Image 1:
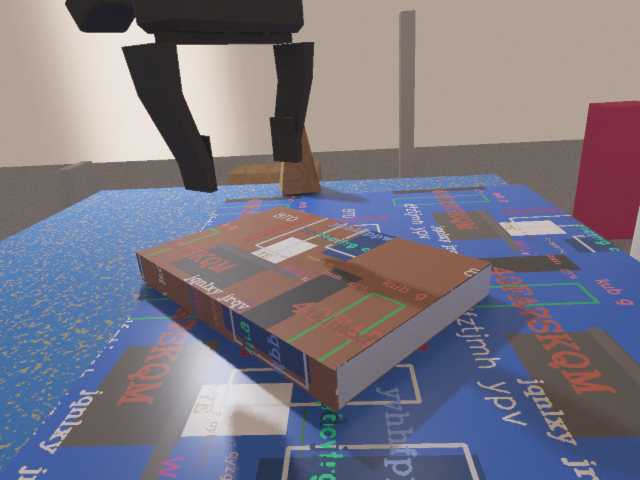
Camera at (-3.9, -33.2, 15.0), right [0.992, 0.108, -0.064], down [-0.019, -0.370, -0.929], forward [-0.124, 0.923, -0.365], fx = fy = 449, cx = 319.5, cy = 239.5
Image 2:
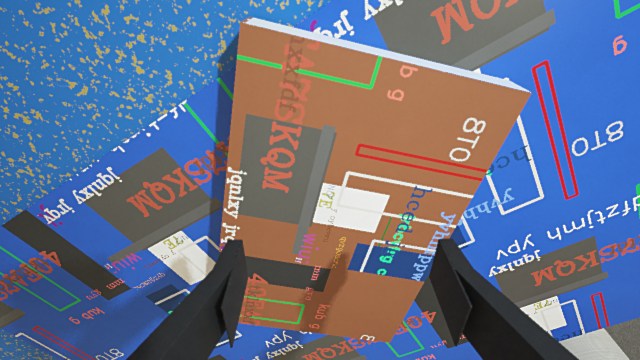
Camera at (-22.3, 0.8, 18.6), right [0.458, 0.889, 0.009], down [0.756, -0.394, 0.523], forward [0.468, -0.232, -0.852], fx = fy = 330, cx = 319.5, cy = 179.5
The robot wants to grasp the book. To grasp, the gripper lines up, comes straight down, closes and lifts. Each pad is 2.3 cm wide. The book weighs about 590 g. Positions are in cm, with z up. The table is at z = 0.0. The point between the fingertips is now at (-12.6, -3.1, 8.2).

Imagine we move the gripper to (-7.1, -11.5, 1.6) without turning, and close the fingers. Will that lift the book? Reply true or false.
false
